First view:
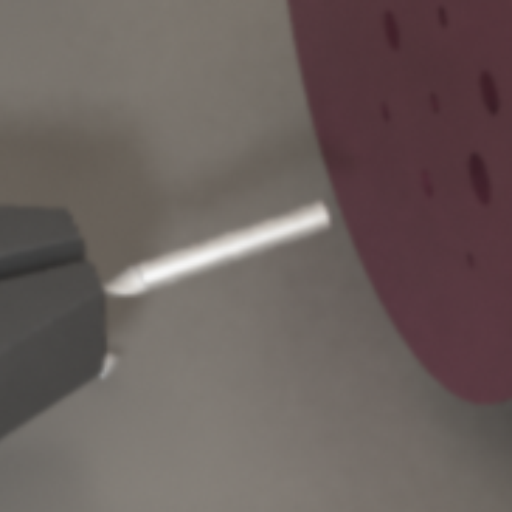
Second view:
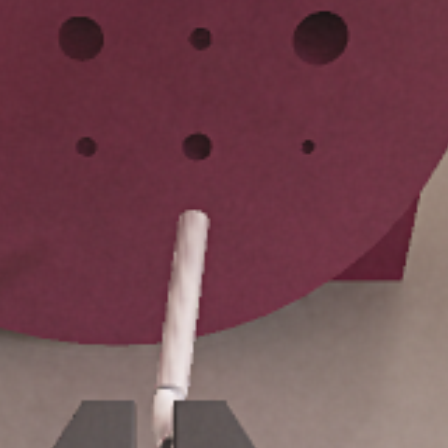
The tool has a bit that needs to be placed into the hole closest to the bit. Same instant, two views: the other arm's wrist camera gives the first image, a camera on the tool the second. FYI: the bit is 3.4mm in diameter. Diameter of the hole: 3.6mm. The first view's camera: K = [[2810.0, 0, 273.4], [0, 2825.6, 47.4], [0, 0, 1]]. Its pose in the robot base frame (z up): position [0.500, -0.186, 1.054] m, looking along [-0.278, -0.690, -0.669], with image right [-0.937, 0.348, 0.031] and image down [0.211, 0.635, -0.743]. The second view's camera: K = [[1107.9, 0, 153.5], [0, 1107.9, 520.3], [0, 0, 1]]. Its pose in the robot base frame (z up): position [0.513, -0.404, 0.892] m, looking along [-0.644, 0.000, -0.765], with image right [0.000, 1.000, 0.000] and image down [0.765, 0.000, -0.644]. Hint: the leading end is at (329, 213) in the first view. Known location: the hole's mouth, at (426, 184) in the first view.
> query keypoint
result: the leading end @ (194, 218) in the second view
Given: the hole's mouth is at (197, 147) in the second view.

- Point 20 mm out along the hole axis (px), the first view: (268, 222)
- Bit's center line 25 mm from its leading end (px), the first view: (128, 282)
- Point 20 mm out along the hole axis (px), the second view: (201, 249)
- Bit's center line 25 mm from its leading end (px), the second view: (168, 409)
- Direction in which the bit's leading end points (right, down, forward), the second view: [0.12, -0.90, 0.41]
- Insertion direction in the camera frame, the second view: [0.00, -0.76, 0.64]
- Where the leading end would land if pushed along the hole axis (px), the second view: (191, 158)
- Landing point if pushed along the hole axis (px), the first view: (424, 189)

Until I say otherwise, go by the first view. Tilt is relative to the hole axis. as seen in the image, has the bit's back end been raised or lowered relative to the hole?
it's been lowered.

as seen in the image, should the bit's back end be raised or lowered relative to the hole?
it should be raised.

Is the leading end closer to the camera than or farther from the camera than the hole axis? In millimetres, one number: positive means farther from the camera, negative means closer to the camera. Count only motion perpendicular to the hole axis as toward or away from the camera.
1.5

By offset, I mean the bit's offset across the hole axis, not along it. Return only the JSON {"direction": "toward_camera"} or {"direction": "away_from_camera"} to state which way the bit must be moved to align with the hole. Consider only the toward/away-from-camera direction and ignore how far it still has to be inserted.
{"direction": "toward_camera"}

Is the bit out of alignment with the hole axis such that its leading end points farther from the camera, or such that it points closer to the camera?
Closer

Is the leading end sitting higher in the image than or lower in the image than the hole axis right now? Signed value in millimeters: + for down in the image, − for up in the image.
0.6

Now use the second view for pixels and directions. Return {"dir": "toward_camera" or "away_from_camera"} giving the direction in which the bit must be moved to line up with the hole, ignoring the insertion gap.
{"dir": "toward_camera"}

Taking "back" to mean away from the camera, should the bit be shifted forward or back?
forward
